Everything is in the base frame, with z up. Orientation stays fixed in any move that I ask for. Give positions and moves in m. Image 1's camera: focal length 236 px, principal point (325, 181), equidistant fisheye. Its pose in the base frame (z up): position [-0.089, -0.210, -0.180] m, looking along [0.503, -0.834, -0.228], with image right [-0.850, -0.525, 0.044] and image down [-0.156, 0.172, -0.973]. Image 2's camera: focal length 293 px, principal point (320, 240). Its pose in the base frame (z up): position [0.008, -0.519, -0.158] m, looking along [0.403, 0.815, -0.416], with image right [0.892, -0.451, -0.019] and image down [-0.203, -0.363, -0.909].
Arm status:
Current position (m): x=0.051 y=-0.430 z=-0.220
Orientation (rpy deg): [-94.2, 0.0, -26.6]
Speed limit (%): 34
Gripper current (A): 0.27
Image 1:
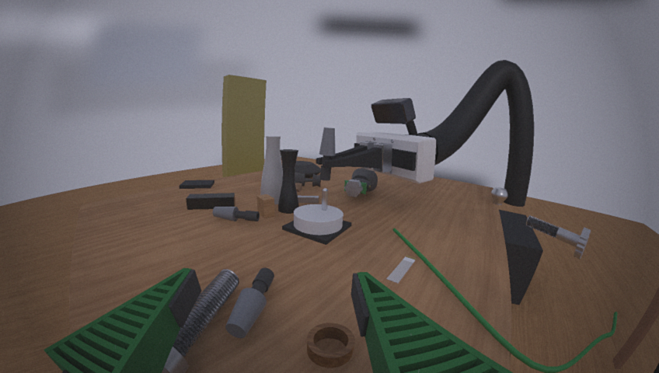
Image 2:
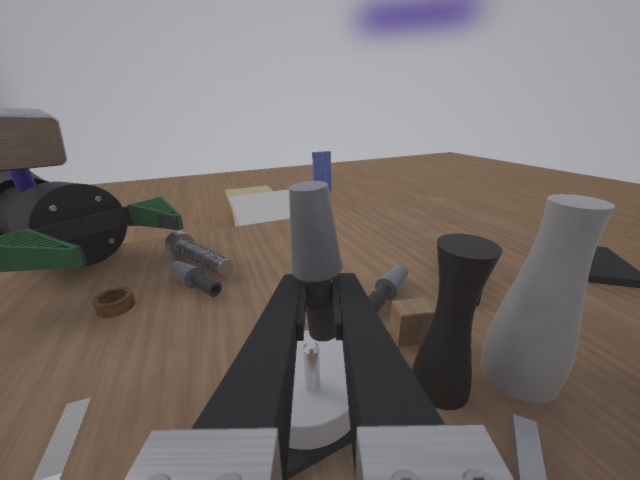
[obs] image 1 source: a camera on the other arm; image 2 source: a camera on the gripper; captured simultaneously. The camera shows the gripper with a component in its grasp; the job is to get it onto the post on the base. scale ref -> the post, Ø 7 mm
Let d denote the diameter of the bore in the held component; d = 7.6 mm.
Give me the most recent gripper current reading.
0.27 A
